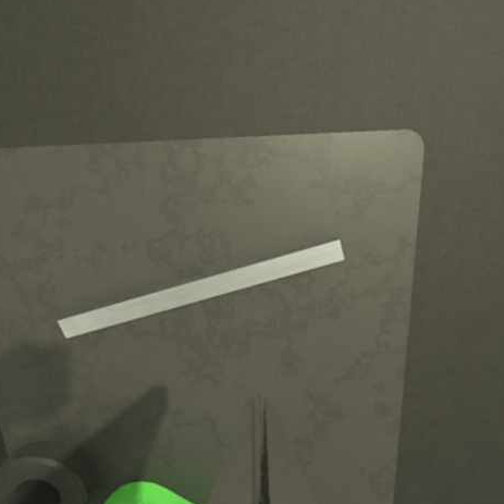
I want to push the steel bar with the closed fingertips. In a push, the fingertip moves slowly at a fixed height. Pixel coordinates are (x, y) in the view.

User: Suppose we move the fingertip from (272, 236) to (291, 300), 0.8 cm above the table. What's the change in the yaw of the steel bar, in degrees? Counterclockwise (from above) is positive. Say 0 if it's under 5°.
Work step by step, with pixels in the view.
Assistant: In the view, it goes mostly down.
The center of mass is at (198, 288).
The push's line passes right of the center of mass.
Pushing down, right of the center of mass, turns it clockwise.
Answer: -20
